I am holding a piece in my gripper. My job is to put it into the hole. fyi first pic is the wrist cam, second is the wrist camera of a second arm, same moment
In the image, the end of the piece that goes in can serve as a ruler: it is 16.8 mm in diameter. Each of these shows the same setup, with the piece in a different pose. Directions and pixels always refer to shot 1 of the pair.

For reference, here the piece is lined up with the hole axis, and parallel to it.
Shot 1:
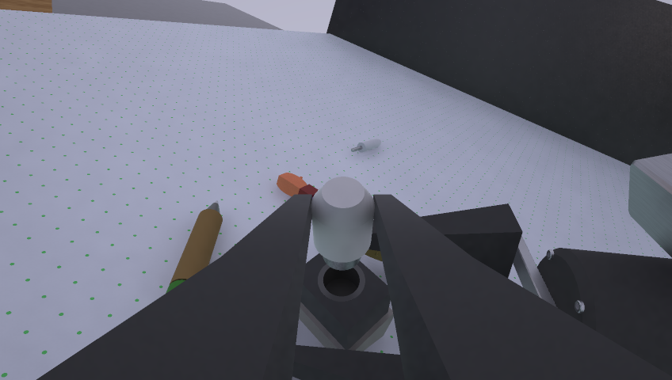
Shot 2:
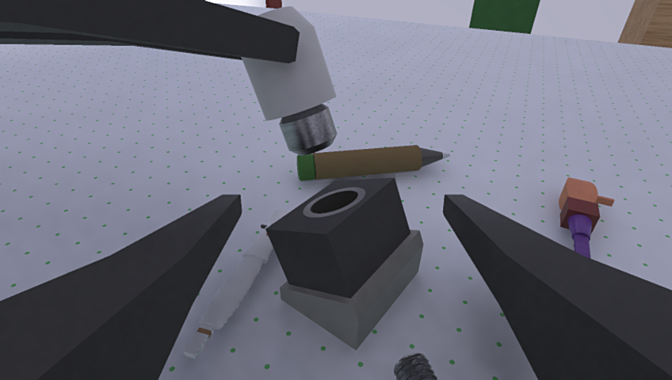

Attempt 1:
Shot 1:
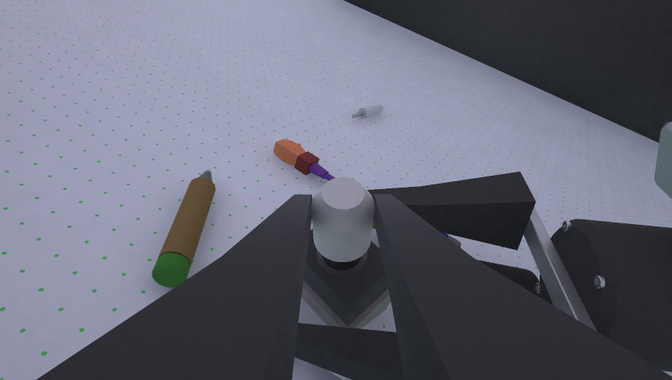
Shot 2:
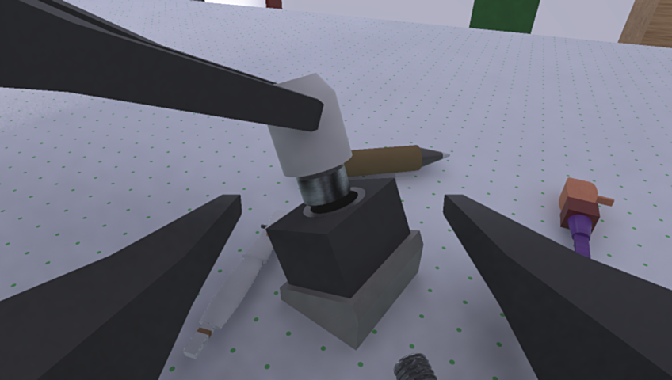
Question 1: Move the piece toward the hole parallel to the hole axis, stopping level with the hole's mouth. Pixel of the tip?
[341, 255]

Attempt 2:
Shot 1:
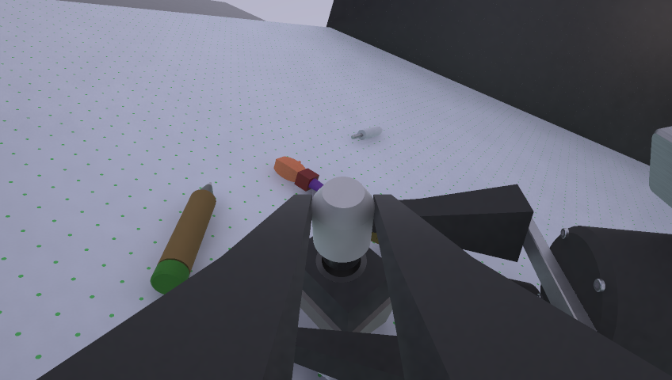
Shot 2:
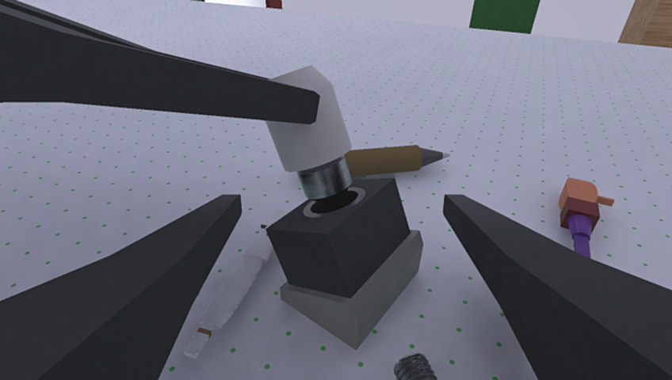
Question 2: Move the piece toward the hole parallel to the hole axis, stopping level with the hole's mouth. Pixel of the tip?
[341, 260]

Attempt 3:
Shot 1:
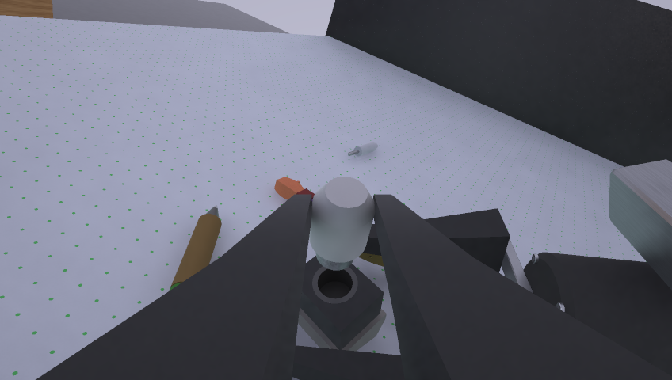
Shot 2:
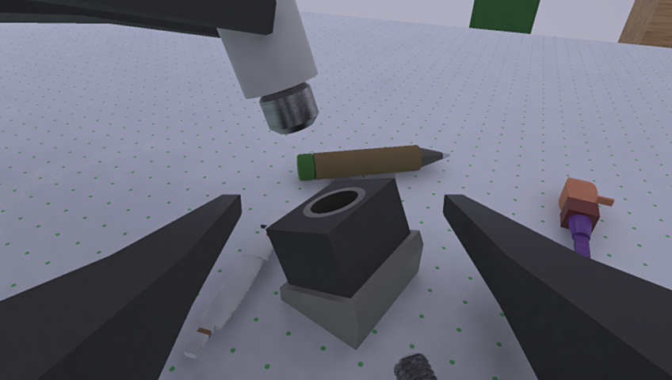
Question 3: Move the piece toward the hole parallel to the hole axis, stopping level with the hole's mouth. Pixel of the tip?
[334, 288]
